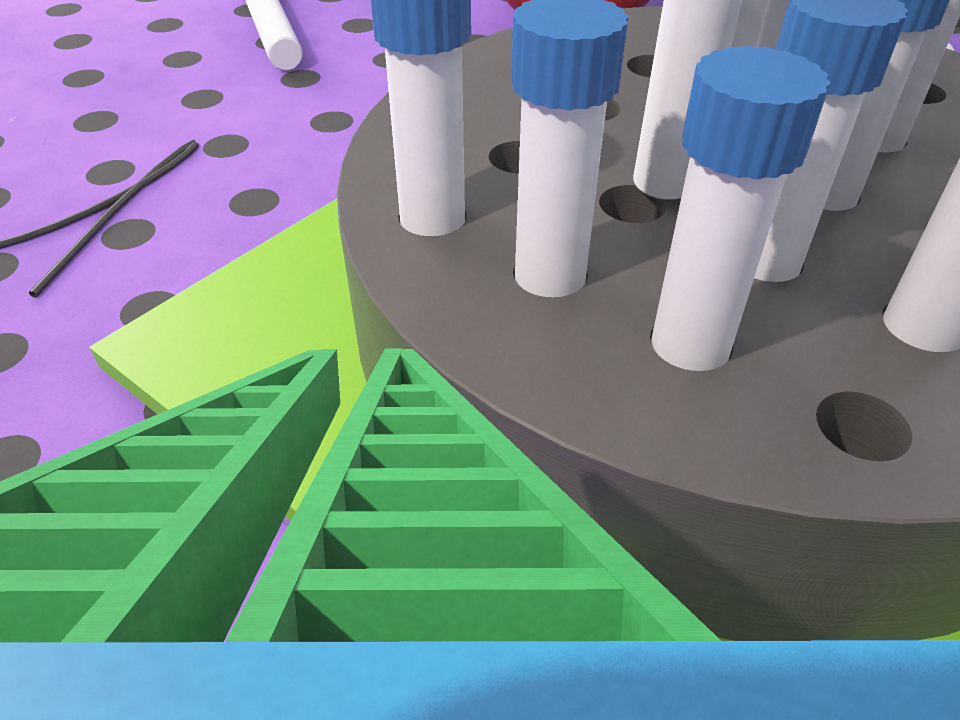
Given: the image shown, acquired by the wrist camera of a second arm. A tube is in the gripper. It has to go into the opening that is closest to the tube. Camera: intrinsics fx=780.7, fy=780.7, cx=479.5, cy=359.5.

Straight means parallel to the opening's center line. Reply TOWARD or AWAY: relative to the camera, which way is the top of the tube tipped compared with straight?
TOWARD
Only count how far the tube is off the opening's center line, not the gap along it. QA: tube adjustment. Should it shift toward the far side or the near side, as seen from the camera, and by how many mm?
Near side, 10.7 mm
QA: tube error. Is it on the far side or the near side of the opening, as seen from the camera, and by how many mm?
Far side, 10.7 mm
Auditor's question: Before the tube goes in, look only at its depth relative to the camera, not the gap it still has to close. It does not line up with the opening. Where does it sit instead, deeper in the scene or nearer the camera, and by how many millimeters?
Deeper in the scene, 10.7 mm
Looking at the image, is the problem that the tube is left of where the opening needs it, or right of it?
It's right of it.
